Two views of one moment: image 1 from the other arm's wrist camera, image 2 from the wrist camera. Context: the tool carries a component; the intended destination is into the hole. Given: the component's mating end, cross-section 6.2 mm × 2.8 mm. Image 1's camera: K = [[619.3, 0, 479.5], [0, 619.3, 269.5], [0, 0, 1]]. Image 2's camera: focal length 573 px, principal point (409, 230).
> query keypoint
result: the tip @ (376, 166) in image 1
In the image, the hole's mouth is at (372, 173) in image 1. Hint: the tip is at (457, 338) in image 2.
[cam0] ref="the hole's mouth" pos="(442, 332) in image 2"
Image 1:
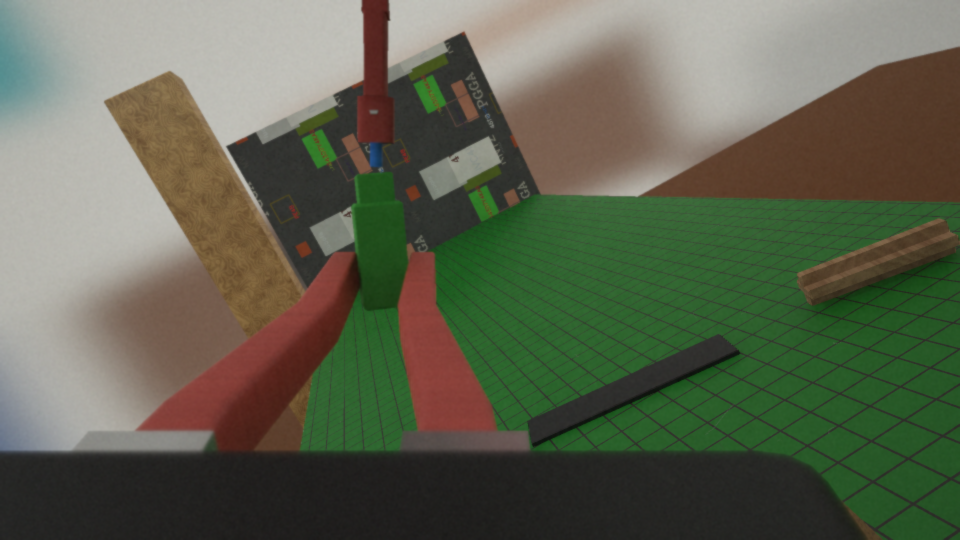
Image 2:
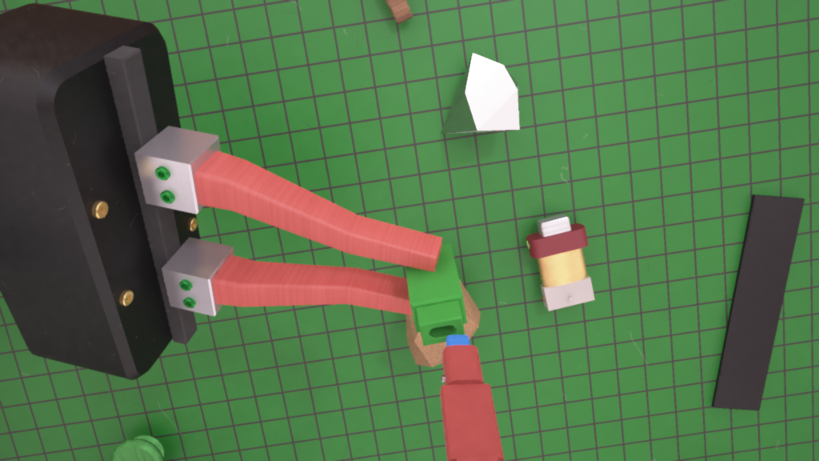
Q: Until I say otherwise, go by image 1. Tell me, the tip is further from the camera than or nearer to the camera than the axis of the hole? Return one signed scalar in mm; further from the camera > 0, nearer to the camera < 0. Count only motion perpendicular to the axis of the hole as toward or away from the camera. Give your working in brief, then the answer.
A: Image 1: tip at (376, 166), hole at (372, 173)
Image 2: tip at (457, 338), hole at (442, 332)
Let g be the gap along the axis, d the offset away from image 1's camera, and s the offset to the right in image 1
s ≈ 1.0 mm
In image 1 it looks 1.6 mm out along the axis: 1.0 g - 0.03 d = 1.6
In image 2 it looks 3.6 mm across the axis (right is positive): 1.0 d - 0.08 s = 3.6
Solving: g = 1.7 mm, d = 3.7 mm
Final answer: 3.7
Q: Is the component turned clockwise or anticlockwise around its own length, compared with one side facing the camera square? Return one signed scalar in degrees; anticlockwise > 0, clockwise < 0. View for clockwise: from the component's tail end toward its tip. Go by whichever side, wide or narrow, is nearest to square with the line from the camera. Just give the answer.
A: -6
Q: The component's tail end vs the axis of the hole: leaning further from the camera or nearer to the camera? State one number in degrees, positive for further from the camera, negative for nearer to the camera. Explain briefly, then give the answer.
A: Tip at (376, 166)
30 mm back along its center line: (376, 39)
If it were straight, that would be at (363, 40)
The difference has a component of 1.2 px nearer to the camera
At about 1.03 px/mm, that's 1.2 / 1.03 = 1.2 mm
Its tail end leans asin(1.2 / 30) = 2° that way, so its tip points further from the camera
Final answer: -2
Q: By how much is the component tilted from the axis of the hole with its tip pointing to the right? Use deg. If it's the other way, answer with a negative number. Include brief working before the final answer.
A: Tip at (376, 166)
30 mm back along its center line: (376, 39)
If it were straight, that would be at (363, 40)
The difference has a component of 12.3 px to the right
At about 4.23 px/mm, that's 12.3 / 4.23 = 2.9 mm
Its tail end leans asin(2.9 / 30) = 6° that way, so its tip points to the left
Final answer: -6
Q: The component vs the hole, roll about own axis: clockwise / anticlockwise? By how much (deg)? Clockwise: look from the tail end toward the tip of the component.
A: Clockwise, 11°
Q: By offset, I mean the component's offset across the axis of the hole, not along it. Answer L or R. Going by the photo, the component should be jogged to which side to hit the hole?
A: L
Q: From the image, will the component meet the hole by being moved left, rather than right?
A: Yes
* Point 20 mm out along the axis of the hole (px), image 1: (364, 88)
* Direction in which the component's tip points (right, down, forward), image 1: [-0.02, 0.99, 0.16]
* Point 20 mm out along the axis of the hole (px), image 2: (453, 391)
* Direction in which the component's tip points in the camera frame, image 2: [-0.05, -0.63, 0.77]
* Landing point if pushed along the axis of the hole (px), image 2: (456, 333)
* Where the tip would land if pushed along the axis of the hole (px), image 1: (377, 174)
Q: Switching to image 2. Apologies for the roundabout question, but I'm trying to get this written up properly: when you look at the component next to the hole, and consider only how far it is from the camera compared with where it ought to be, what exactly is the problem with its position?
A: It's too far from the camera
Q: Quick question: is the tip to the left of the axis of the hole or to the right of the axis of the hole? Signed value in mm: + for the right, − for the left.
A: 3.5
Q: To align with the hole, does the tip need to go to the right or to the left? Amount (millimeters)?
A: Left, 3.5 mm
